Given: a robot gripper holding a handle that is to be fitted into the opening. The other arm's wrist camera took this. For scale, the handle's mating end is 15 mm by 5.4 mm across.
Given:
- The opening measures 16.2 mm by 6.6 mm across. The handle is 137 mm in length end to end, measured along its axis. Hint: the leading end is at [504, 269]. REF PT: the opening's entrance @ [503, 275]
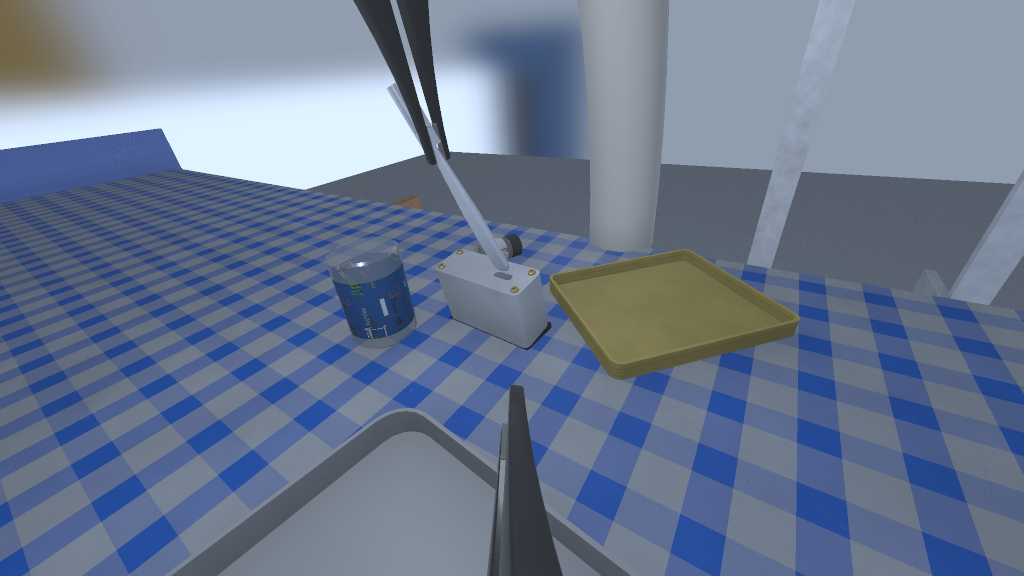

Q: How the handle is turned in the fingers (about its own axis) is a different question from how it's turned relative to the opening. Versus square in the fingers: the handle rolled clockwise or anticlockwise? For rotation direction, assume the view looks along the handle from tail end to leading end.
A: Anticlockwise
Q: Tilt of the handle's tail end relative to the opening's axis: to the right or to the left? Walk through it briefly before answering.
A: Leading end at [504, 269]
50 mm back along its center line: [470, 212]
If it were straight, that would be at [490, 208]
The difference has a component of 20.2 px to the left
At about 1.49 px/mm, that's 20.2 / 1.49 = 13.6 mm
Its tail end leans asin(13.6 / 50) = 16° that way, so its leading end points to the right
Answer: Left
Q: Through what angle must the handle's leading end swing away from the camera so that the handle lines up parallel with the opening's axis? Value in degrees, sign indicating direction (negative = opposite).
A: 6
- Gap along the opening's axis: 5.2 mm
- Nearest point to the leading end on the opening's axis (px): [502, 270]
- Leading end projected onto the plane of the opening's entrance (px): [505, 275]
